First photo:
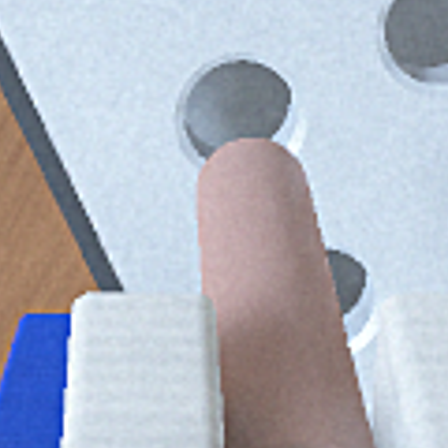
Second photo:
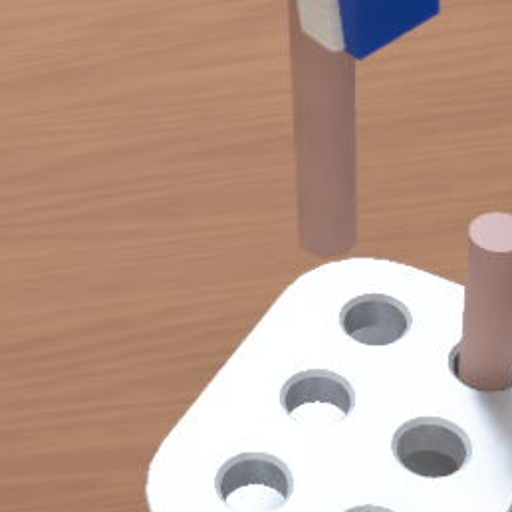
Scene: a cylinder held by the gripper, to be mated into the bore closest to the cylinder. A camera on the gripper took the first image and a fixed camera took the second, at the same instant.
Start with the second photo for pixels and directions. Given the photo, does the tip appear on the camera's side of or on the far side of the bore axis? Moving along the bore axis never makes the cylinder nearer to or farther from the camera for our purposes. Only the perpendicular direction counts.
far side

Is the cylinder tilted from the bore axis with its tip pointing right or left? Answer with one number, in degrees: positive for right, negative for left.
+1
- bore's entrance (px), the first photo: (241,119)
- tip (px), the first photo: (252,192)
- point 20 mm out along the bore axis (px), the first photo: (256,183)
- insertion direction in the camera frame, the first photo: [-0.02, -0.41, 0.91]
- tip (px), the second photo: (327,238)
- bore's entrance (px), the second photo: (317,397)
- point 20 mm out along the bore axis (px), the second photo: (316,312)
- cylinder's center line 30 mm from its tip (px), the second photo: (323,77)
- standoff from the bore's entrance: 33 mm
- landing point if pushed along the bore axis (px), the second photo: (328,383)
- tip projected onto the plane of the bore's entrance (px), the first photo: (227,83)

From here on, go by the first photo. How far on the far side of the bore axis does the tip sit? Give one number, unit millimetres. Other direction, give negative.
-4

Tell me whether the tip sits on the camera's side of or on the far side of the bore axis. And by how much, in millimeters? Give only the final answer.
camera's side, 4 mm
